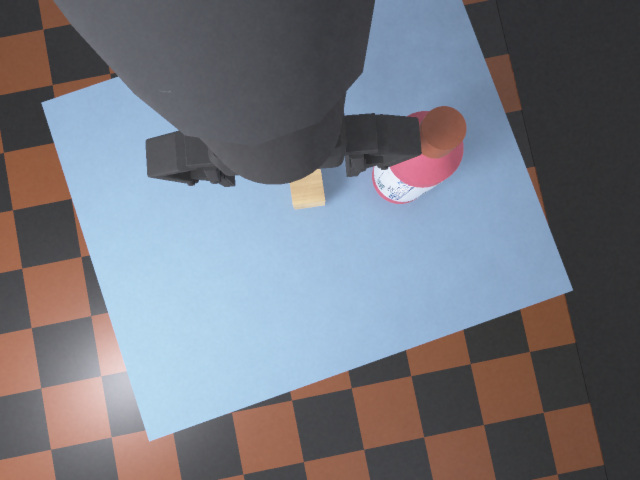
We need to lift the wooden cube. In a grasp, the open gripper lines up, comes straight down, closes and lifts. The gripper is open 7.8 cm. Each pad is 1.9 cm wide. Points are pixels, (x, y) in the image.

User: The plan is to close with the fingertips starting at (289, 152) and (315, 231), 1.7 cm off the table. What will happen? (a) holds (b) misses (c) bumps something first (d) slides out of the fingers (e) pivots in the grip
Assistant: a
